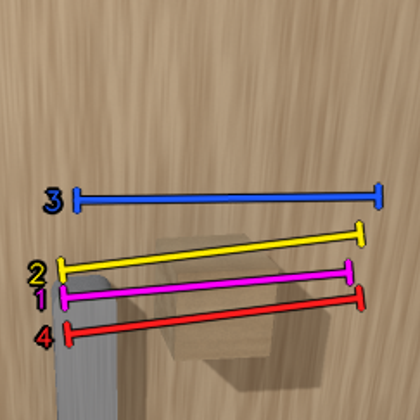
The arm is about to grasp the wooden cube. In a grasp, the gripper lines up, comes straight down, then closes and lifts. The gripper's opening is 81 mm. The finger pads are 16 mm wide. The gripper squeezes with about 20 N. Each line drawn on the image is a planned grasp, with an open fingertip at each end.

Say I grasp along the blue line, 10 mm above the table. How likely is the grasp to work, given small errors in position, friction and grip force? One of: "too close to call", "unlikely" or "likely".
unlikely
